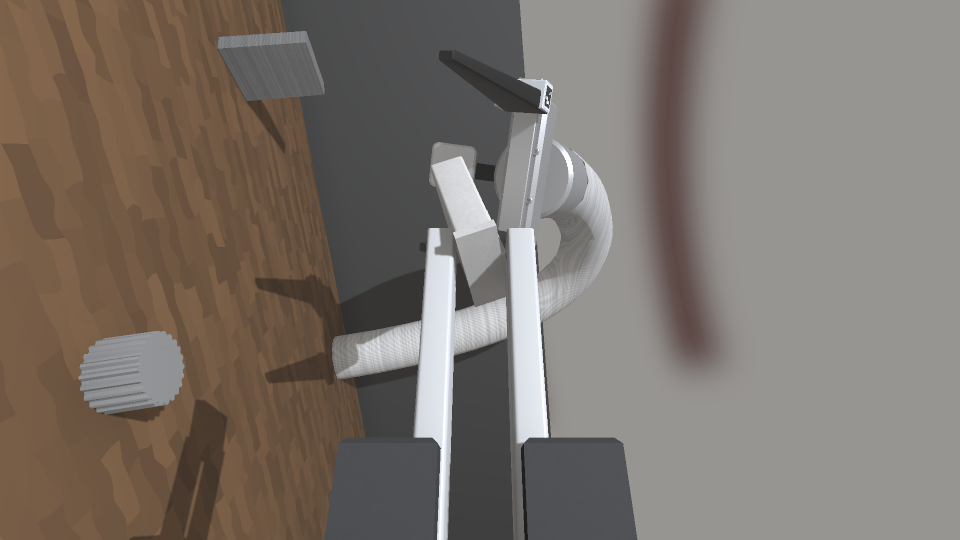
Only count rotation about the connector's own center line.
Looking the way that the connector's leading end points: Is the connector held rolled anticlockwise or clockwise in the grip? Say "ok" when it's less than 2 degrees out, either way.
Anticlockwise
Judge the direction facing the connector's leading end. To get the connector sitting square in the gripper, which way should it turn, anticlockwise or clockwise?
Anticlockwise
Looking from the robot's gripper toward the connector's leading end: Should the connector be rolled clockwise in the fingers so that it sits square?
Yes
